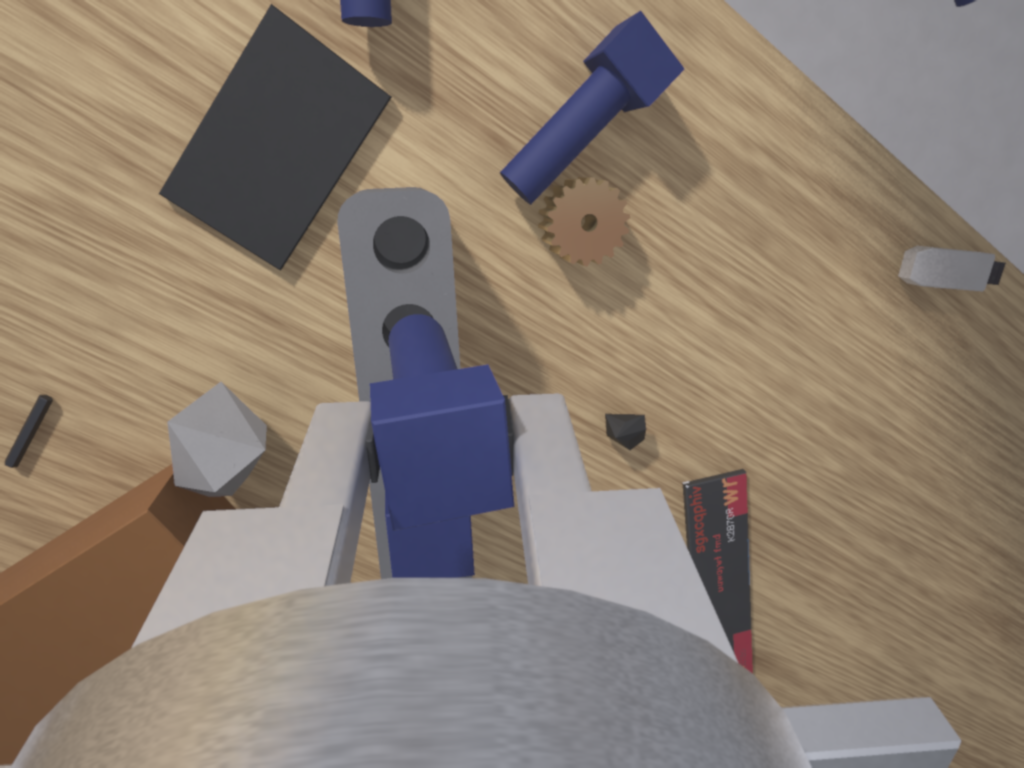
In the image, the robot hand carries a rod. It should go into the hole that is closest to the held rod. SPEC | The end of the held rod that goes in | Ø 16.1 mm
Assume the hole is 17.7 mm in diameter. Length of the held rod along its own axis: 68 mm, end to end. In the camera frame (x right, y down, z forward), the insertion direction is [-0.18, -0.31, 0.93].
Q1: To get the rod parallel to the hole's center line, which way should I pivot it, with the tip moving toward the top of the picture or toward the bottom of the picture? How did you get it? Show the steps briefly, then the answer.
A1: Tip at (417, 341)
50 mm back along its center line: (437, 423)
If it were straight, that would be at (428, 400)
The difference has a component of 24.6 px toward the bottom of the picture
At about 4.44 px/mm, that's 24.6 / 4.44 = 5.5 mm
Its tail end leans asin(5.5 / 50) = 6° that way, so its tip points toward the top of the picture
=> down
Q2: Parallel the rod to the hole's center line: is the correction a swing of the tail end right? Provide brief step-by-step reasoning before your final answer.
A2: Tip at (417, 341)
50 mm back along its center line: (437, 423)
If it were straight, that would be at (428, 400)
The difference has a component of 7.7 px right
At about 4.77 px/mm, that's 7.7 / 4.77 = 1.6 mm
Its tail end leans asin(1.6 / 50) = 2° that way, so its tip points left
=> no
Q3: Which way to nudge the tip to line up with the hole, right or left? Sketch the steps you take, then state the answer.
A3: Tip at (417, 341), hole at (409, 330)
Gap along the axis ≈ 29.4 mm
Pushed straight in, it lands at (413, 319)
Its miss has a component of 4.5 px right
Scale that way ≈ 3.11 px/mm
Offset = 4.5 / 3.11 = 1.4 mm
=> left
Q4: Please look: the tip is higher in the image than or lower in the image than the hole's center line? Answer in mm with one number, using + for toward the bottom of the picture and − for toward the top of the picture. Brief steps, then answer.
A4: Tip at (417, 341), hole at (409, 330)
Gap along the axis ≈ 29.4 mm
Pushed straight in, it lands at (413, 319)
Its miss has a component of 11.4 px toward the top of the picture
Scale that way ≈ 3.02 px/mm
Offset = 11.4 / 3.02 = 3.8 mm
=> -3.8
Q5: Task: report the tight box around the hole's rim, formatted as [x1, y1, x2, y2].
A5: [381, 303, 436, 356]
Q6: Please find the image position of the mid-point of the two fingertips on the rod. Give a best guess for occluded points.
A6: (442, 417)
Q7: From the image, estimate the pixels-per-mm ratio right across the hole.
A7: 3.1
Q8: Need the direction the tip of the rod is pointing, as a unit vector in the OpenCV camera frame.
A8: [-0.21, -0.41, 0.89]
